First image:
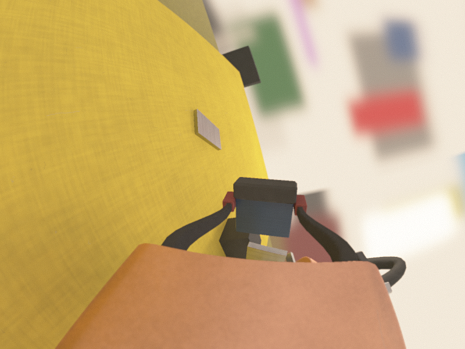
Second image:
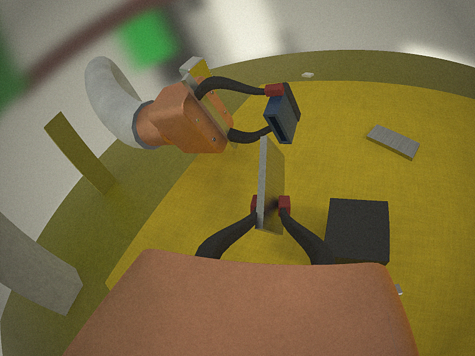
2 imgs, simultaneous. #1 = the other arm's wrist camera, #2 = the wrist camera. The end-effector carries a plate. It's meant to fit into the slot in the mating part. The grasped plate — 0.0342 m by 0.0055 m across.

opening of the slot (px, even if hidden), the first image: (263, 230)
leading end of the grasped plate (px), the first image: (267, 248)
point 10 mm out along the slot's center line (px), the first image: (262, 240)
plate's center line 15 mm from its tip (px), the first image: (265, 258)
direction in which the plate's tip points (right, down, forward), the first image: [0.01, -0.85, -0.53]
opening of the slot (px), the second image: (278, 130)
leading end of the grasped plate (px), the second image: (273, 146)
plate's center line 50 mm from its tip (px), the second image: (271, 207)
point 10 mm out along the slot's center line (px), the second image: (275, 139)
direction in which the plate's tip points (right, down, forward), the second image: [0.09, -0.93, 0.37]
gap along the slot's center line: 21 mm
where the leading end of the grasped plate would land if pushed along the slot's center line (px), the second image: (279, 127)
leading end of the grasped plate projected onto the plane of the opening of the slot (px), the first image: (269, 228)
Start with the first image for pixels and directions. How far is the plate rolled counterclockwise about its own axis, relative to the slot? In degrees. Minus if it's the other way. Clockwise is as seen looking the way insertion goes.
3
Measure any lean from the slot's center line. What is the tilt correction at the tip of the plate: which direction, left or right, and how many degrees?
Left, 4°
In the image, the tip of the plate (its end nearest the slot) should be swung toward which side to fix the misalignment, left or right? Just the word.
left
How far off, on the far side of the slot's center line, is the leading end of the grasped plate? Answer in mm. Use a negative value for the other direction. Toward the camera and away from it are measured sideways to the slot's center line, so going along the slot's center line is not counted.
2
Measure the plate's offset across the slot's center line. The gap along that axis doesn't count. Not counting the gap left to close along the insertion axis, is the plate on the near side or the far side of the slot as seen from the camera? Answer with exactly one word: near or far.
far
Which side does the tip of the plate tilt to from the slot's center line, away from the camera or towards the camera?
towards
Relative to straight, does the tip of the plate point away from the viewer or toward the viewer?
toward
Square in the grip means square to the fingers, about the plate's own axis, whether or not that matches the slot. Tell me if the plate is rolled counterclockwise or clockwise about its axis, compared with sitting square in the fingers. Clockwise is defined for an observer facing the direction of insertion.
counterclockwise
